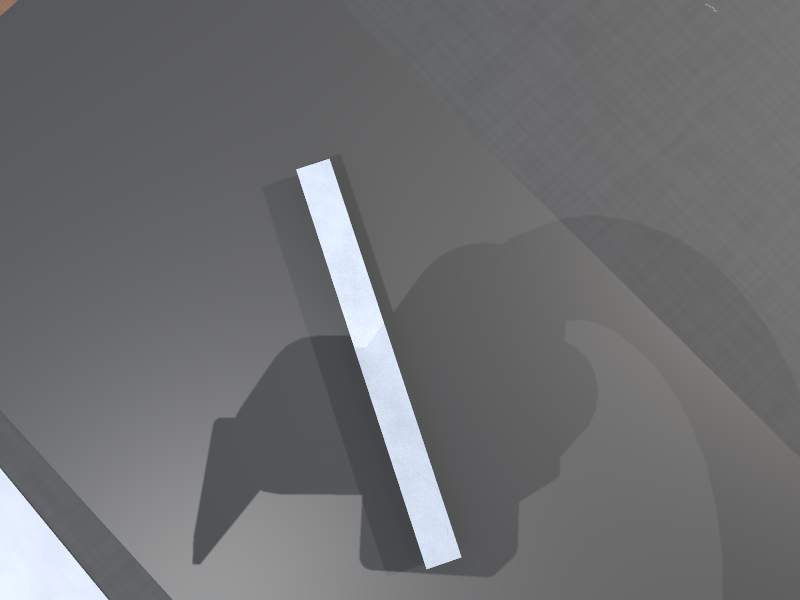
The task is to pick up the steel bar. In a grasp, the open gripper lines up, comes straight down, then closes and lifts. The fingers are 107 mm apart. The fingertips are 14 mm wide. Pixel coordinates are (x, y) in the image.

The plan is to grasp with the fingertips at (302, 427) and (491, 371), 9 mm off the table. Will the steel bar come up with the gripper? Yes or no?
Yes
